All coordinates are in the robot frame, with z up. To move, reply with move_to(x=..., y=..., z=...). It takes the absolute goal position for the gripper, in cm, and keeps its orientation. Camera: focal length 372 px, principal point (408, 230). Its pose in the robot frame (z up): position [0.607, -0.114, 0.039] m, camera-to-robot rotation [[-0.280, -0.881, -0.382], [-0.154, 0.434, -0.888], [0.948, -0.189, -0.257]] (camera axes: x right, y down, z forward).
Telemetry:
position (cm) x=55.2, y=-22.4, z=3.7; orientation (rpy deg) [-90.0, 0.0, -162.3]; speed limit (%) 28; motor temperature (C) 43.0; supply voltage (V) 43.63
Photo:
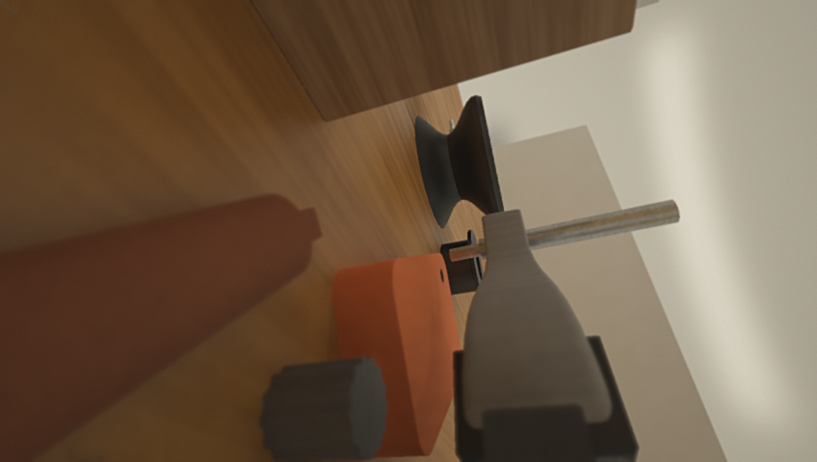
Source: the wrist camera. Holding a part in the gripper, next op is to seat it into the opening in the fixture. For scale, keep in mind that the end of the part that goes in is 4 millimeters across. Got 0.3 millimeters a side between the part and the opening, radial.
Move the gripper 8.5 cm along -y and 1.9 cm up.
move_to(x=55.2, y=-30.9, z=5.6)
